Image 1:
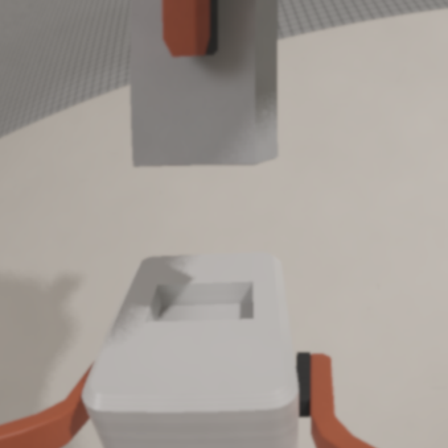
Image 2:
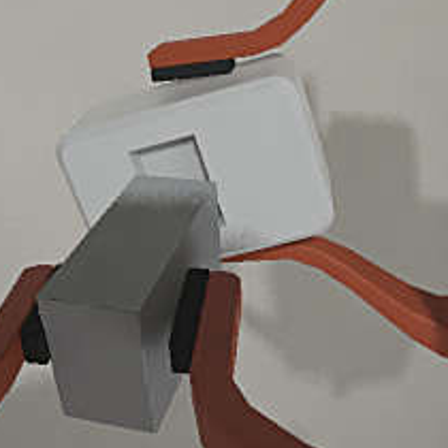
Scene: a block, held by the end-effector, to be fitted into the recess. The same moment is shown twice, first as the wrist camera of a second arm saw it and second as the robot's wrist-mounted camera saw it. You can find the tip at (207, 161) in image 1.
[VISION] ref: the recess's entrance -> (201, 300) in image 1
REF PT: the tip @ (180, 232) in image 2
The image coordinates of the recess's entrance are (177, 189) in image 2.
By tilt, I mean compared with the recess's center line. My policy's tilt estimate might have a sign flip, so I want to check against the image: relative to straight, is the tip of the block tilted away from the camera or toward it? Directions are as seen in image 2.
The tip is tilted toward the camera.
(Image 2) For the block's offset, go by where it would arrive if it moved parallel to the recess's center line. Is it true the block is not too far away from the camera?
Yes
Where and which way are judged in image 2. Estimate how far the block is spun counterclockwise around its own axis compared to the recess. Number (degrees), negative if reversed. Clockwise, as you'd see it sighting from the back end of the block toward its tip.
-16
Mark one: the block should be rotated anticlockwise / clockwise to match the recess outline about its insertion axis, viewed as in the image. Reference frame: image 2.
anticlockwise
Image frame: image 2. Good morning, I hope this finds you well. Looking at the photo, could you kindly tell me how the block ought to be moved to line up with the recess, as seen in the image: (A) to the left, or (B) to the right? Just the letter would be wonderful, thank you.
A
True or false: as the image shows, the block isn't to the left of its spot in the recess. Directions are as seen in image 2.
True
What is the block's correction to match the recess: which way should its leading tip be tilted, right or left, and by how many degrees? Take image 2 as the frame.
Left, 8 degrees
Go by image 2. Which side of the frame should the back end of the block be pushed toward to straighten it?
Right
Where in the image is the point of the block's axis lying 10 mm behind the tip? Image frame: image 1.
(206, 82)
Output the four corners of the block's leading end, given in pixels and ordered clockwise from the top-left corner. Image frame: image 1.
(132, 167), (170, 159), (277, 158), (255, 165)
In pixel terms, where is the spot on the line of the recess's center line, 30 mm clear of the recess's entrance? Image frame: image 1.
(185, 105)
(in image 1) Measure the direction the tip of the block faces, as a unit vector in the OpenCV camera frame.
[0.00, 0.96, 0.27]
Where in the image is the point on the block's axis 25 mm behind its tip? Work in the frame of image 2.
(105, 355)
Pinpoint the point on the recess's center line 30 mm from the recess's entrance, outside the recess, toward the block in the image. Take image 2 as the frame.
(142, 289)
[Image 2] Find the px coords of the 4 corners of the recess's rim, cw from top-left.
(128, 151), (194, 134), (226, 225), (163, 240)
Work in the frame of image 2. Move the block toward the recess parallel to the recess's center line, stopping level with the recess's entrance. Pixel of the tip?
(202, 163)
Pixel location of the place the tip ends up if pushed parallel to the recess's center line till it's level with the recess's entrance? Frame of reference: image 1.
(220, 318)
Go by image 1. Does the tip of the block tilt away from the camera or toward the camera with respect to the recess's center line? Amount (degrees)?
toward, 10°
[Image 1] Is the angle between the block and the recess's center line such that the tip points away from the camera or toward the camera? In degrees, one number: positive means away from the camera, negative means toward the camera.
-10
